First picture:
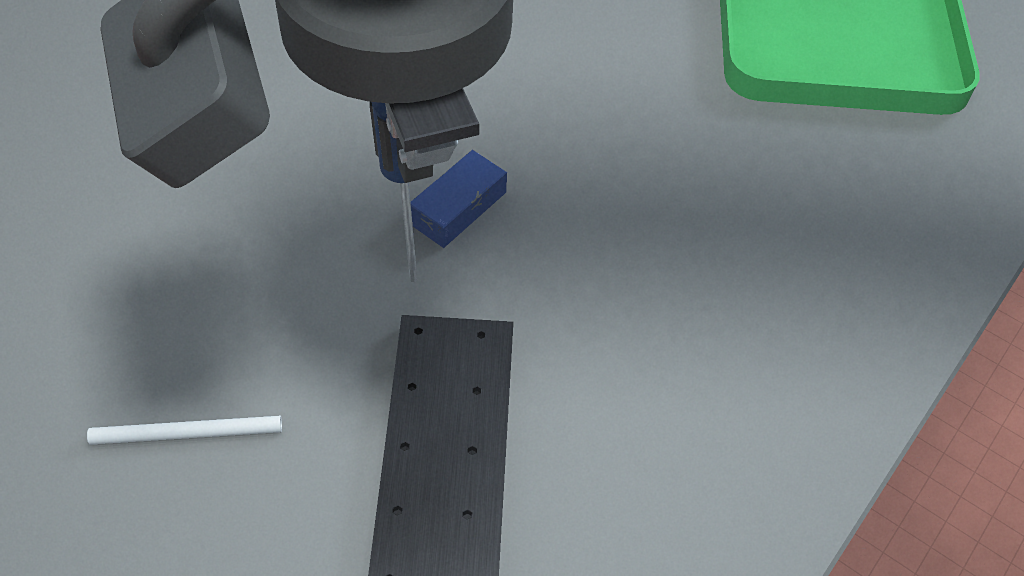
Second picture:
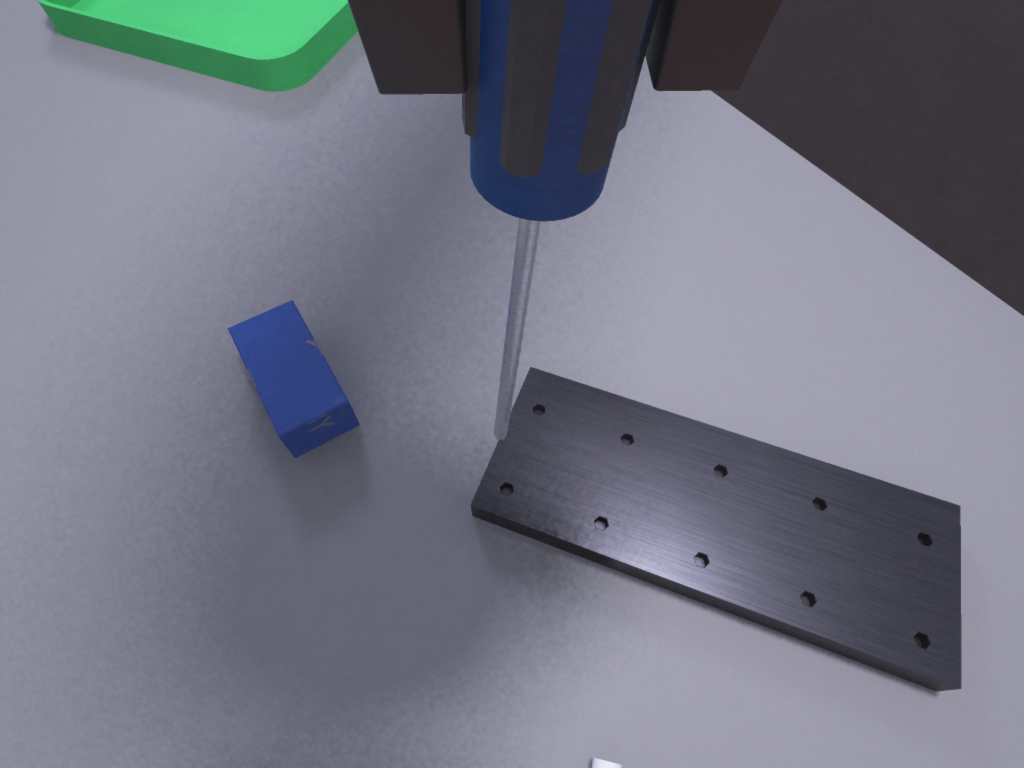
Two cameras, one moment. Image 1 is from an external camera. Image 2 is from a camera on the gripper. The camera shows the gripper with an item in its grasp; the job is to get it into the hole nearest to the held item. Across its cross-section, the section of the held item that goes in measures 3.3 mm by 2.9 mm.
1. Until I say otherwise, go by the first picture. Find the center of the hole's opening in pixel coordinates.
(418, 330)
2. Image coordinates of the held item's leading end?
(413, 279)
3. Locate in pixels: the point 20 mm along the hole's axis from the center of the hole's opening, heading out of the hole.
(416, 306)
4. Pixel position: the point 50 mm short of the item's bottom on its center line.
(407, 214)
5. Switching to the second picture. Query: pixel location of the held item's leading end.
(500, 434)
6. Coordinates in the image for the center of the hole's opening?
(506, 488)
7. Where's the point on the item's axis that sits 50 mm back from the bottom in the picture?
(516, 319)
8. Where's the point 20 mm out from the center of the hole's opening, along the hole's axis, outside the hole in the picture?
(506, 462)
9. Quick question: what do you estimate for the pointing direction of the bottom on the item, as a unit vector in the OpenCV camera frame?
[-0.07, 0.48, 0.88]
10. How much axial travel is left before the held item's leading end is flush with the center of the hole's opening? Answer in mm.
38.8 mm
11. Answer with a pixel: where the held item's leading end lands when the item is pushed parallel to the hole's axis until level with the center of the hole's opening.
(501, 490)
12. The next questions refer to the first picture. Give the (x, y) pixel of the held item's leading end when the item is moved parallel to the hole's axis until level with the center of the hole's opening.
(416, 328)
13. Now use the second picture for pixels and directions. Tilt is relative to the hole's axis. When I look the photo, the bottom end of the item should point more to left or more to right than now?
right
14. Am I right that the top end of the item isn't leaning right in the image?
No
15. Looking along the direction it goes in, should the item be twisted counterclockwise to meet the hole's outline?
No.
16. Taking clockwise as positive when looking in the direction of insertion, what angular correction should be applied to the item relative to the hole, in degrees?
22.5°
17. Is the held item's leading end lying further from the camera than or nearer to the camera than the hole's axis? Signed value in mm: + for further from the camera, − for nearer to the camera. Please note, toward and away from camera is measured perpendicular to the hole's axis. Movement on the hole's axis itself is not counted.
-0.4
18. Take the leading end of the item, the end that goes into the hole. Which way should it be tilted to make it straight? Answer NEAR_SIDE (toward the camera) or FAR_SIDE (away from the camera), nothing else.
NEAR_SIDE
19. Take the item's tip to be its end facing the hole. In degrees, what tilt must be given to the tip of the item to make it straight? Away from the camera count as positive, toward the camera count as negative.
-2.1°
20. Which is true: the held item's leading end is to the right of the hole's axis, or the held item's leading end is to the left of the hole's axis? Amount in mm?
Left, 1.6 mm
